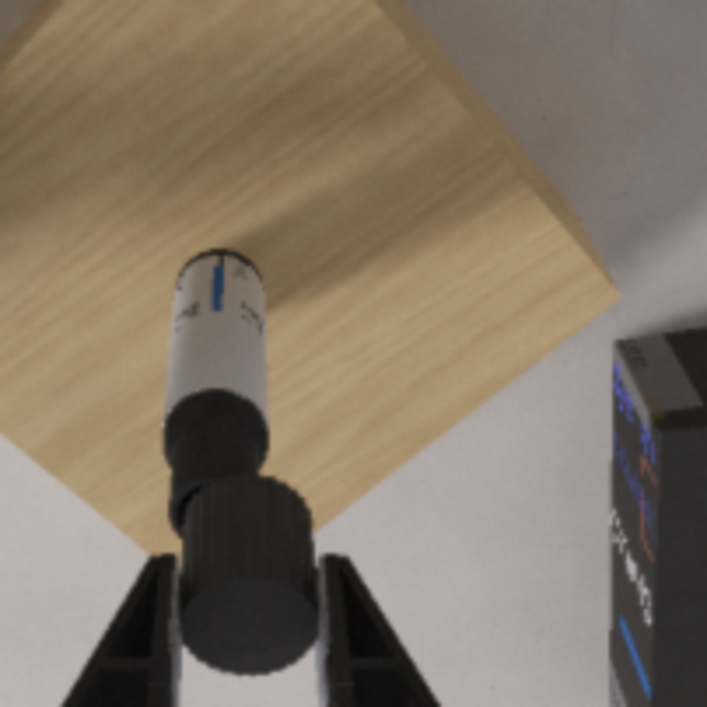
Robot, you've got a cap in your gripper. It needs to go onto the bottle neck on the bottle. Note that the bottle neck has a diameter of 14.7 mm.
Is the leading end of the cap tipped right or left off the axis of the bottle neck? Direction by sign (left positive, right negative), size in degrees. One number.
0

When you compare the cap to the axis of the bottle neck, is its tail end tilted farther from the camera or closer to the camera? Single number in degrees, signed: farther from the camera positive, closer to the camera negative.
7

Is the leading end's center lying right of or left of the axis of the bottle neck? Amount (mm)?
Right, 5.4 mm

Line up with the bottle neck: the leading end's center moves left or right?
Left
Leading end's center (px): (247, 523)
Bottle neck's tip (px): (213, 515)
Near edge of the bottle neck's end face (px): (213, 476)
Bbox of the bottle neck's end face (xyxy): [168, 476, 259, 552]
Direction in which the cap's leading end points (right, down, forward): [0.00, -0.70, 0.71]
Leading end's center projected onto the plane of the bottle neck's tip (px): (247, 512)
